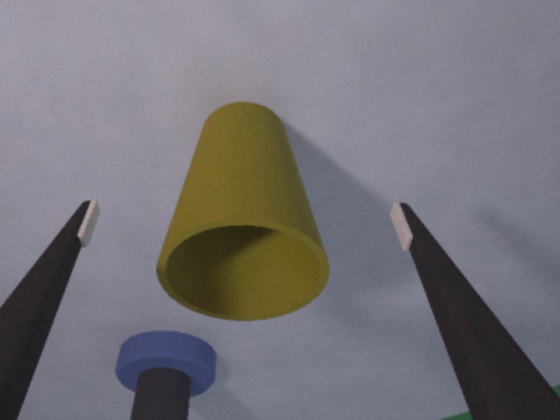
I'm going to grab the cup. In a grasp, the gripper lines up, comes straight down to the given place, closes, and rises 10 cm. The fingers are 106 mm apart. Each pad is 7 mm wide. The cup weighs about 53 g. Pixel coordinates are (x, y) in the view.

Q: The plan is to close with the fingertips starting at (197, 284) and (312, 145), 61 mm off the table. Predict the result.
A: It's held firmly, and lifts cleanly.
